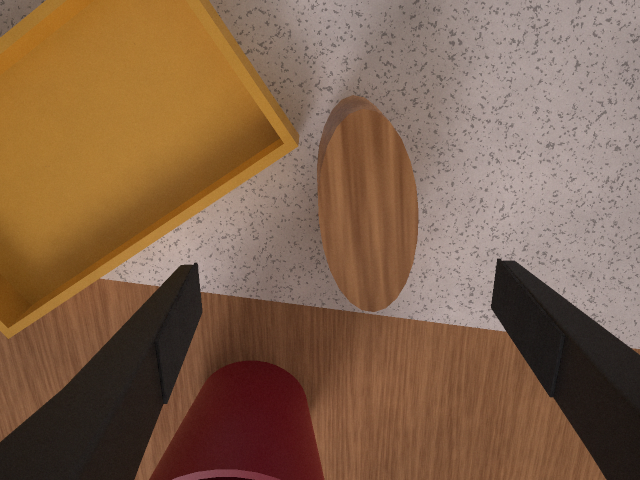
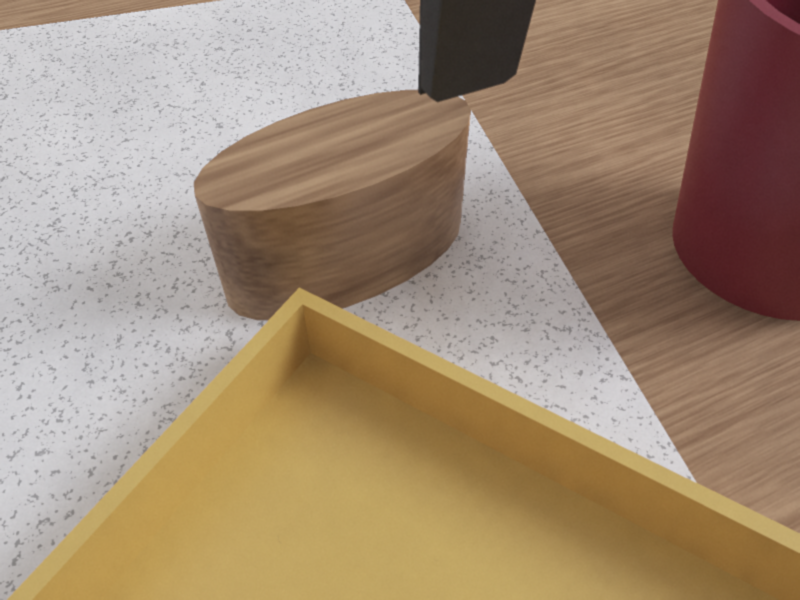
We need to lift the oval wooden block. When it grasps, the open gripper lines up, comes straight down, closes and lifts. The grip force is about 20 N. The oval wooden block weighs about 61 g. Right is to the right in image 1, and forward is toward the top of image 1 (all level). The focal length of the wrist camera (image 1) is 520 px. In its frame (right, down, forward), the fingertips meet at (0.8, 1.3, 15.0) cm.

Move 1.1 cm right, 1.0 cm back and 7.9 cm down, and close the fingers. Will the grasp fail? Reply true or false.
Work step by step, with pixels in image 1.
Open fingertips: (262, 226) and (456, 224)
Their height above the table: 1.3 cm
Way in: clear.
The fingers overlap it by 3.0 cm from their tips.
Width at the pads: 3.6 cm
Once gripped, the pads press on it head-on.
Weight: about 61 g
Center of mass: (363, 201), 1.4 cm horizontally from the middle of where it's gripped
The pads can hold that.
Answer: false
